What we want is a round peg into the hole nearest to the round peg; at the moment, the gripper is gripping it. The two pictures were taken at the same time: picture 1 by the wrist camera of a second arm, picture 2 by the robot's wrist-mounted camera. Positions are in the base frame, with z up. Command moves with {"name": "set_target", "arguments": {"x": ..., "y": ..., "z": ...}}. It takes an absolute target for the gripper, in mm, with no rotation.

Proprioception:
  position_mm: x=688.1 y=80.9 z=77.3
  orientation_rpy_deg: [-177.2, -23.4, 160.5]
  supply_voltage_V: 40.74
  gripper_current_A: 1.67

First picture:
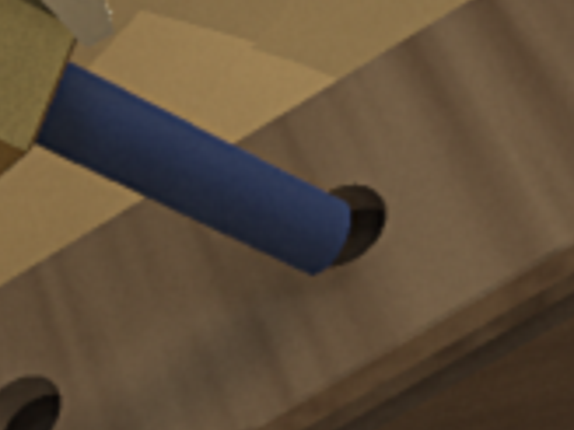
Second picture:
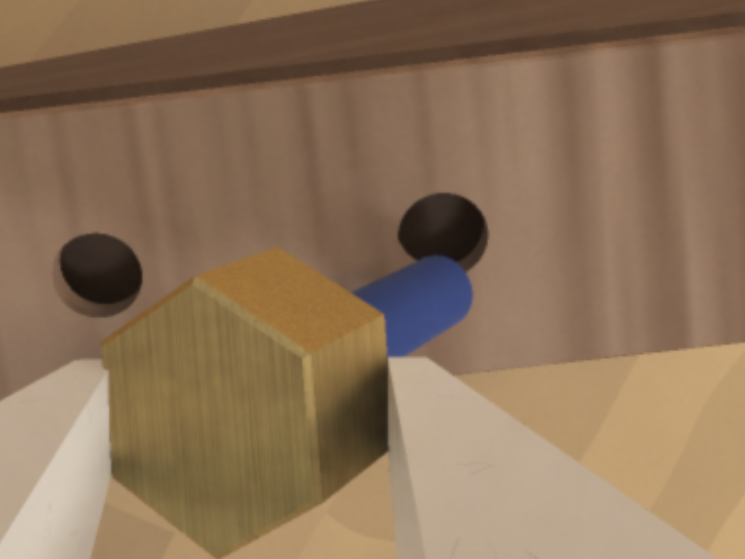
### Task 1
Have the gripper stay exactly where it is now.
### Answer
{"name": "set_target", "arguments": {"x": 688.1, "y": 80.9, "z": 77.3}}
